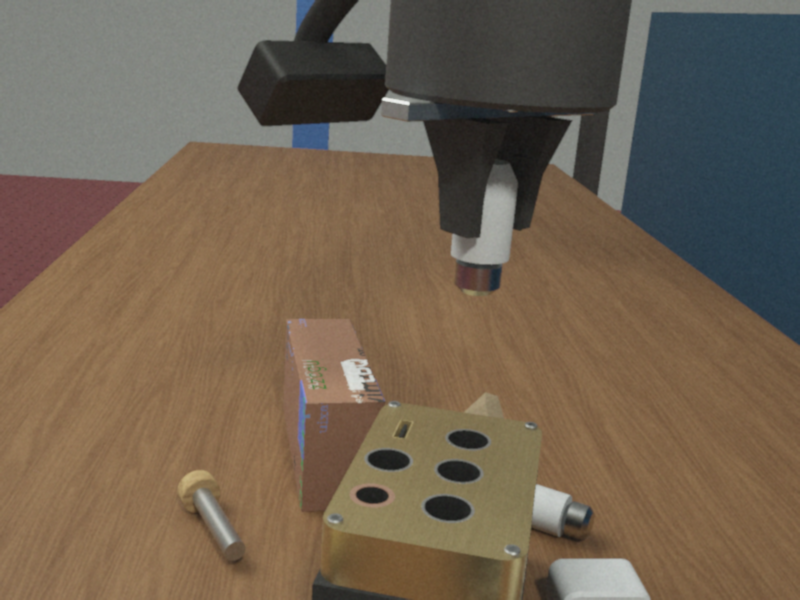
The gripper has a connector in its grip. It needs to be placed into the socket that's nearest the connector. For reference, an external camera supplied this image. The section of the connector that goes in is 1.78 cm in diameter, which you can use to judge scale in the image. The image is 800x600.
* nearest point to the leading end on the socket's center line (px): (477, 288)
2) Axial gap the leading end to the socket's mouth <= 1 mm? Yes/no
no
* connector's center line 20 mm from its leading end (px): (481, 240)
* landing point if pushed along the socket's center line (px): (457, 475)
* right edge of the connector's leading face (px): (492, 292)
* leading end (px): (476, 291)
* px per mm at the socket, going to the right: 2.4
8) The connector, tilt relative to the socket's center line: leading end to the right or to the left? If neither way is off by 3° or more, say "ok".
ok
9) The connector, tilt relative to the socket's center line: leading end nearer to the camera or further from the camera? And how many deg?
0°
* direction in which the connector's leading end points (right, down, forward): [-0.07, 0.95, 0.32]
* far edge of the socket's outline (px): (459, 460)
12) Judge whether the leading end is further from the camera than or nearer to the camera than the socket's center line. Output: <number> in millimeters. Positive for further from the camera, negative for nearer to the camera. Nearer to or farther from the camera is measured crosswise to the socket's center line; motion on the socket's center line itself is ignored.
-4
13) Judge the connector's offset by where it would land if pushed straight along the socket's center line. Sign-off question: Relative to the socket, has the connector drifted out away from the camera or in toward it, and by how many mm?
In toward the camera, 4 mm
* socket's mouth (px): (458, 471)
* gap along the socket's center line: 81 mm
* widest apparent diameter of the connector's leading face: 32 px
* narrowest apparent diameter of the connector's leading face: 9 px
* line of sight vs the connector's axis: 73°
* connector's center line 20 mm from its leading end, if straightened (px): (481, 240)
